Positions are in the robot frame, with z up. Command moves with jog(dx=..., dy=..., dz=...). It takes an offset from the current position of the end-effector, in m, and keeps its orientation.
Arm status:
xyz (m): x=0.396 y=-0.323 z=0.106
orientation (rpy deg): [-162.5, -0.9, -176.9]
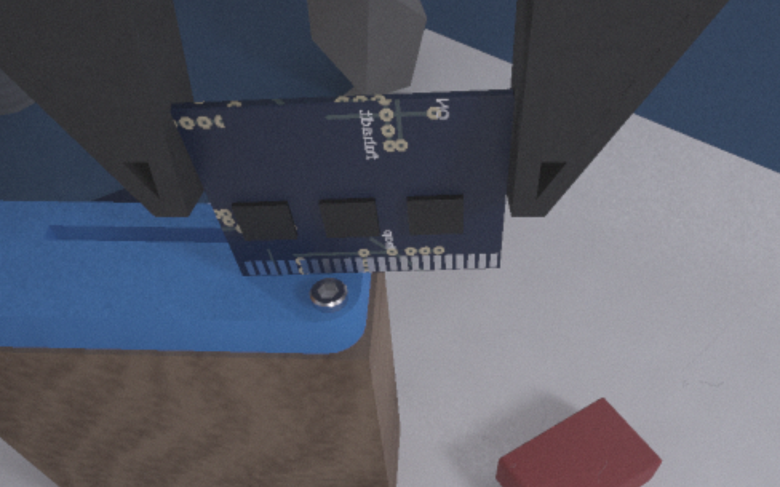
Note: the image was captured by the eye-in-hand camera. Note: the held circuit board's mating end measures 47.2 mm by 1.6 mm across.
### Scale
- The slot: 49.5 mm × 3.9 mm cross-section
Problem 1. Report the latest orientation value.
[-162.5, -0.9, -176.9]
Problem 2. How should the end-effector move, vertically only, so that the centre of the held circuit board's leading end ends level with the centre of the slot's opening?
jog(dx=0.000, dy=0.000, dz=-0.001)
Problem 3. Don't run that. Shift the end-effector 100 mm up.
jog(dx=0.000, dy=0.000, dz=0.100)
